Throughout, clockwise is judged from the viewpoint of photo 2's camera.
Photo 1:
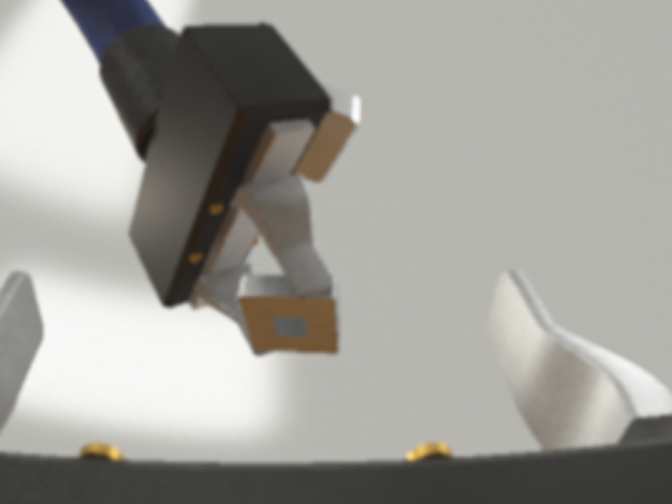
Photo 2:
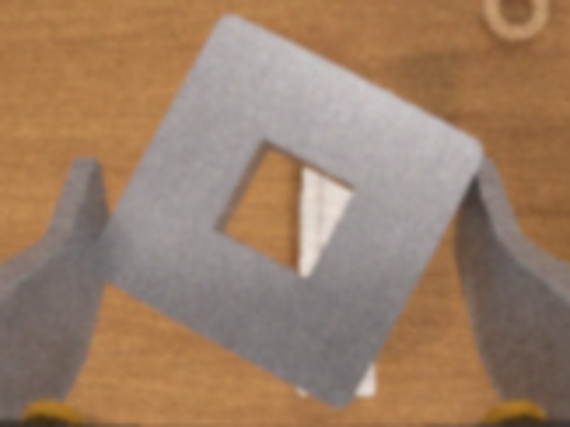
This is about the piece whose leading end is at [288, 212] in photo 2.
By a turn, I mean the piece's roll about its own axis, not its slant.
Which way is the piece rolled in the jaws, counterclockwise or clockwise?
Clockwise
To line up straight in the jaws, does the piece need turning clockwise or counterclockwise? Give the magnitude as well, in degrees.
Counterclockwise, 28.4 degrees
